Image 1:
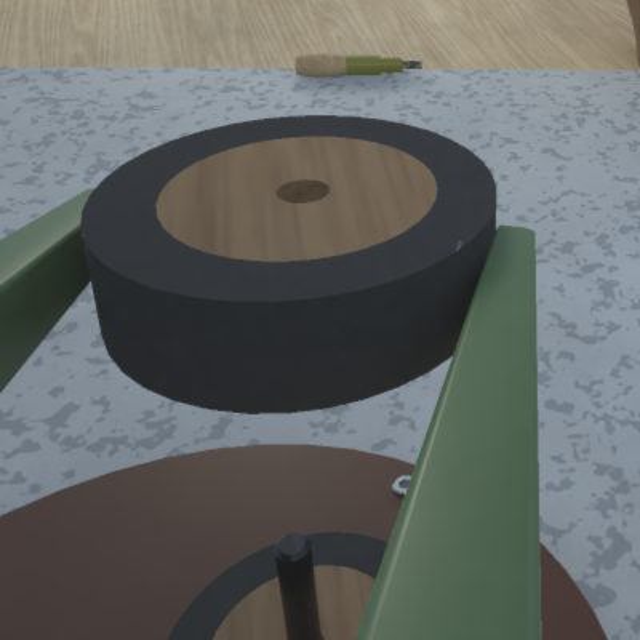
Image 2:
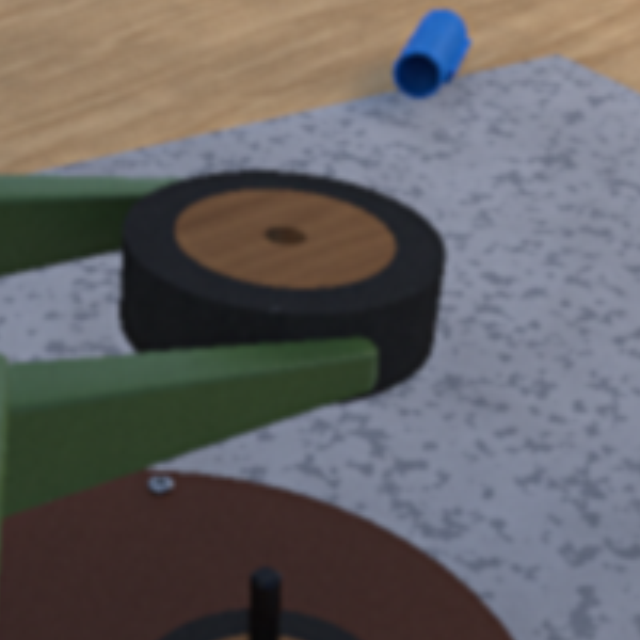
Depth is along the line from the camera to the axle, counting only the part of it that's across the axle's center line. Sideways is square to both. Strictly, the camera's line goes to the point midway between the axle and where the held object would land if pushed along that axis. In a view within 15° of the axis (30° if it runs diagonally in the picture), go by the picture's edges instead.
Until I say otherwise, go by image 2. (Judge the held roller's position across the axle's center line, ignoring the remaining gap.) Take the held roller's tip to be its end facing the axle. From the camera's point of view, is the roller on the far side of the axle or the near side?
The near side
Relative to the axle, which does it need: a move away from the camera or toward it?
away
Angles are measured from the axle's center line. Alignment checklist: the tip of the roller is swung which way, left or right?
left
